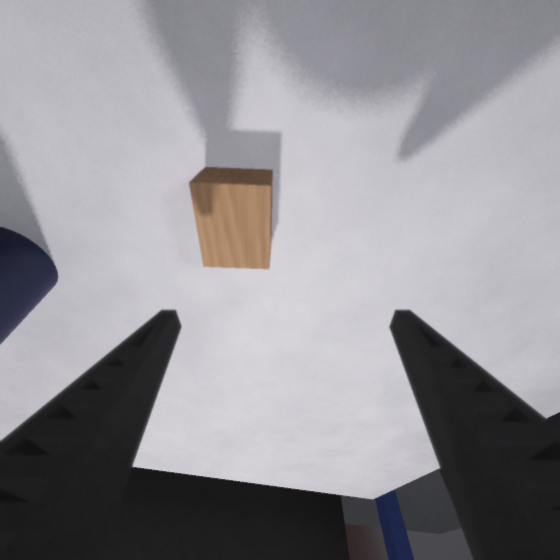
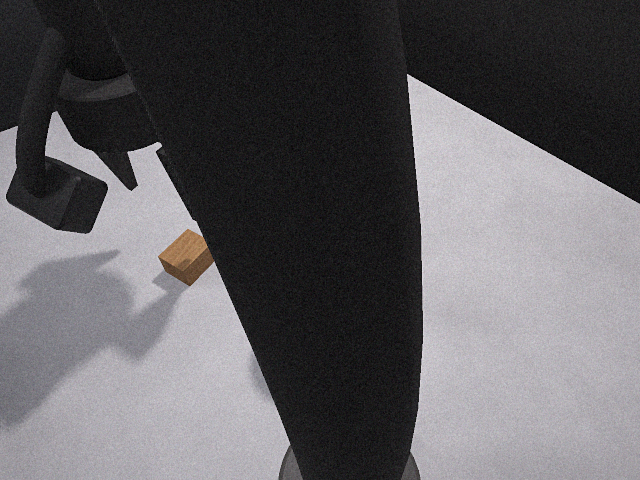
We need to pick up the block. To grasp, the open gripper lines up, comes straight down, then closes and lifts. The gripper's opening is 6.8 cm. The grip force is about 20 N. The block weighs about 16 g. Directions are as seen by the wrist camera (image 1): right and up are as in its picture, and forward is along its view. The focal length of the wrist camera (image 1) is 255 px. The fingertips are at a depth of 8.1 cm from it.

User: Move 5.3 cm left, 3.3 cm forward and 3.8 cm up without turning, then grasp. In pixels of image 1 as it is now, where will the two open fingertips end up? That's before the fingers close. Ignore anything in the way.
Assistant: (89, 221) and (240, 221)

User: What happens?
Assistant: A finger hits the block on the way in.

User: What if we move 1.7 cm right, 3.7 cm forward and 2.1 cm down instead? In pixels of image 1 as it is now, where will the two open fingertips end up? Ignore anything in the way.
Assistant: (246, 350) and (393, 351)

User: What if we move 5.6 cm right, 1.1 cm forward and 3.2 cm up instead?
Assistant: (344, 226) and (534, 225)
